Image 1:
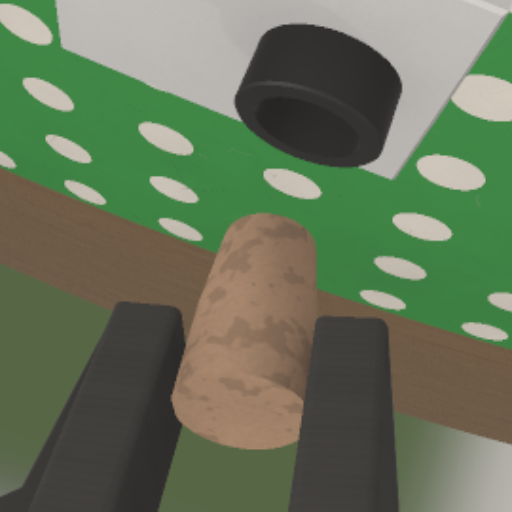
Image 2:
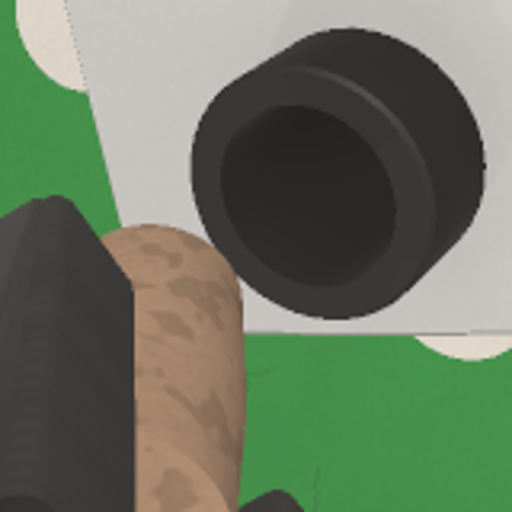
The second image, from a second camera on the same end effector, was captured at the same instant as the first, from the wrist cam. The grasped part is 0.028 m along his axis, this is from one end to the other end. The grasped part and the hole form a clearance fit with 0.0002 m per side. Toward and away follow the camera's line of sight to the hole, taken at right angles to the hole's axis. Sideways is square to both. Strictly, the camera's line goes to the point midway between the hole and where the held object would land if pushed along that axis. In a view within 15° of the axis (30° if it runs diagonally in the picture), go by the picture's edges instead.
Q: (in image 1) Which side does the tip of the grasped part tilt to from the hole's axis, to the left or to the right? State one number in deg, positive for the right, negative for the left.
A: -8

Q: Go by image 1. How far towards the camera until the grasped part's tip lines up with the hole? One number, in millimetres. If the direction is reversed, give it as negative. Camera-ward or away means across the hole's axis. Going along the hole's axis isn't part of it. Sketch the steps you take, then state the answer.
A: Image 1: tip at (269, 246), hole at (306, 128)
Image 2: tip at (154, 300), hole at (305, 197)
Let g be the gap along the axis, d the offset away from image 1's camera, and s the offset to the right in image 1
s ≈ 1.1 mm
In image 1 it looks 17.3 mm out along the axis: 0.9 g + 0.44 d = 17.3
In image 2 it looks -0.6 mm across the axis (down is positive): -0.49 d + 0.87 s = -0.6
Solving: g = 17.7 mm, d = 3.2 mm
Answer: 3.2

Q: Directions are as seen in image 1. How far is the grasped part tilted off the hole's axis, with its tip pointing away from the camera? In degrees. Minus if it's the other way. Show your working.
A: If it were straight, the grasped part would be seen about 72° from end-on
It's seen about 47° from end-on
Its rear end leans 72 - 47 = 25° nearer to the camera, so its tip points further from the camera
Answer: 25
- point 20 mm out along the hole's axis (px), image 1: (259, 251)
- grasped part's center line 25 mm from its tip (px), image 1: (244, 392)
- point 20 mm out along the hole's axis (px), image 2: (168, 300)
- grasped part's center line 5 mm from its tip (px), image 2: (144, 335)
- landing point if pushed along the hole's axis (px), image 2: (275, 211)
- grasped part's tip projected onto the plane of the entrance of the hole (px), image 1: (310, 140)
